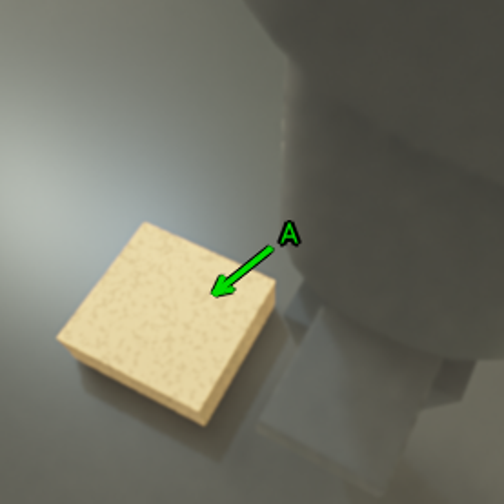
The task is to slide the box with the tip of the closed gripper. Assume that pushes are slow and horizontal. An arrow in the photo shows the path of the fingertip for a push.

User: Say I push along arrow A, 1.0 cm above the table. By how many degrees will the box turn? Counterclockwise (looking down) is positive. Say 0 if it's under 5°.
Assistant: 0
